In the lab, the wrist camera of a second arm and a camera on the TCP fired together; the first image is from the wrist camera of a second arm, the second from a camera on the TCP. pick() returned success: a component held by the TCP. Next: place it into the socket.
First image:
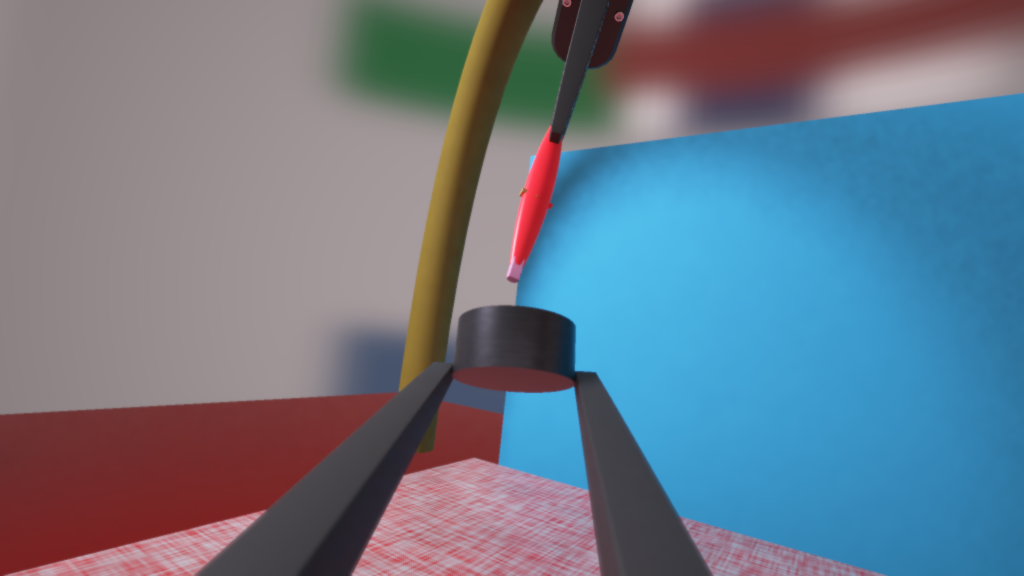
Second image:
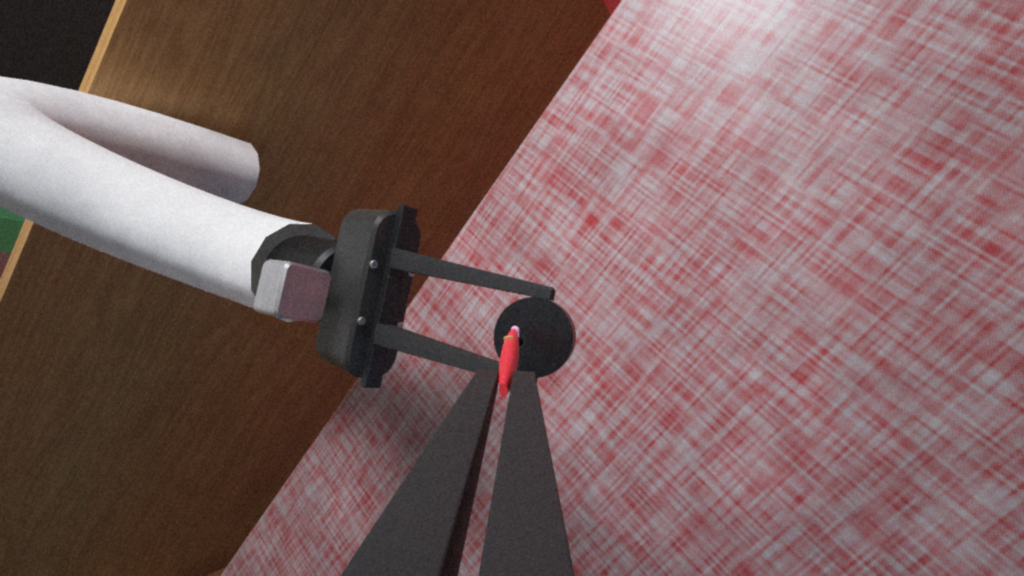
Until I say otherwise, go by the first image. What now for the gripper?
Swing the component's back end 9.8 deg left and 10.4 deg toward the camera, pivoting on its leading end. Twist it 19.5 deg clockwise, as seen from its back end. Move the component 5 mm right. Then push it straight in.
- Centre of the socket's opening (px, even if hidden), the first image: (528, 320)
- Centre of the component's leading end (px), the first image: (512, 279)
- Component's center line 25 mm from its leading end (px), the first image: (531, 214)
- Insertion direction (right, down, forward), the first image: [-0.07, 0.92, -0.37]
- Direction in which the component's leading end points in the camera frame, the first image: [-0.24, 0.82, -0.52]
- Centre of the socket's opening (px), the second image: (518, 342)
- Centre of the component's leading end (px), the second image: (515, 330)
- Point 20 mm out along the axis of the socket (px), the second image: (508, 344)
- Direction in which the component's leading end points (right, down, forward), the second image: [0.05, -0.14, 0.99]
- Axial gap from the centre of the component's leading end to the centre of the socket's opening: 12 mm
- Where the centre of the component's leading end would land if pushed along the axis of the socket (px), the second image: (520, 330)
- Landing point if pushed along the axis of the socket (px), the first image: (509, 318)

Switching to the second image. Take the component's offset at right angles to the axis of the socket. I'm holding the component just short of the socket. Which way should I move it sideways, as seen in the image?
Left.

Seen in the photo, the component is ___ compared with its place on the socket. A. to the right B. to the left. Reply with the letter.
A
